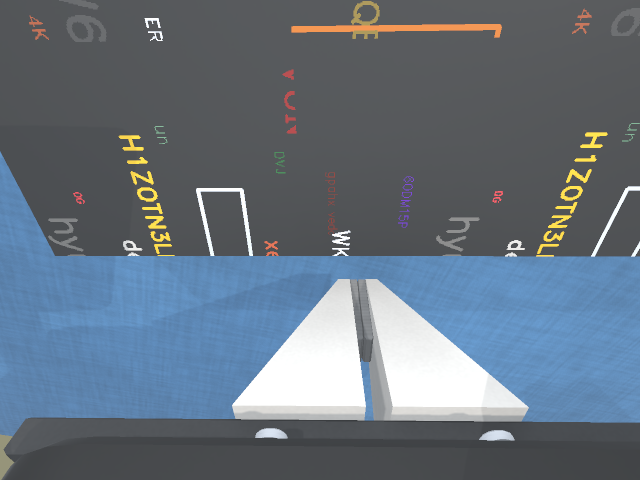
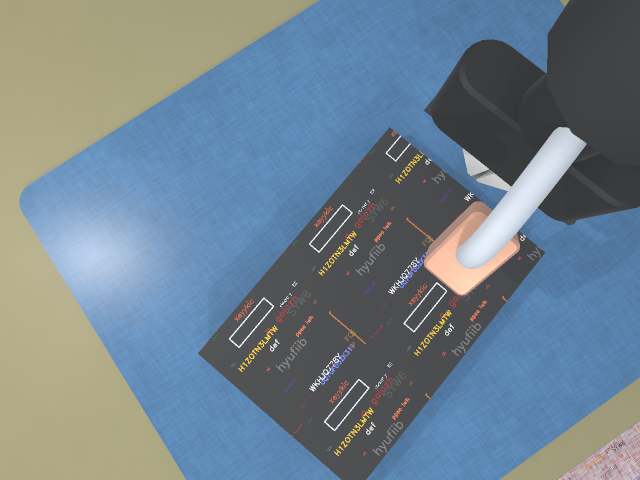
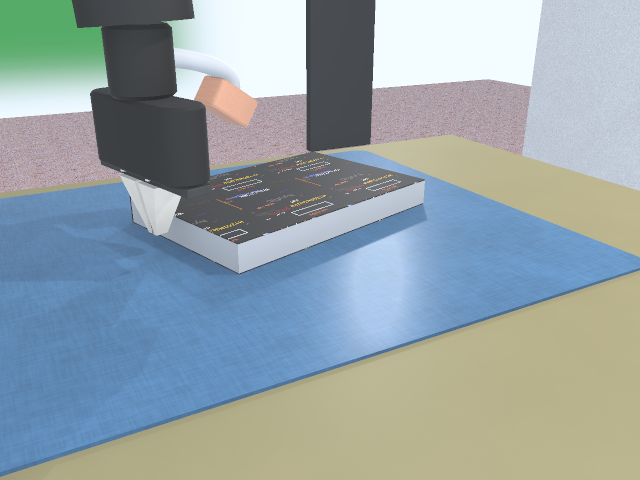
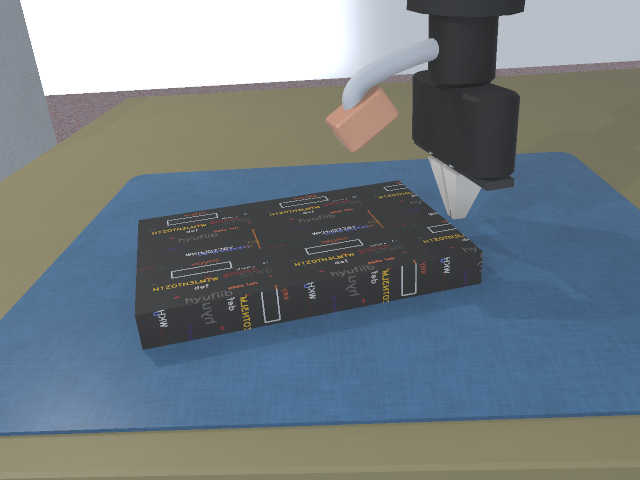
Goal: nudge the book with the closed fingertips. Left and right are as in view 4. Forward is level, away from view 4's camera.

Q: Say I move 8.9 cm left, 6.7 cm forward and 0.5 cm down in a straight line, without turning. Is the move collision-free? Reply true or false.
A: false
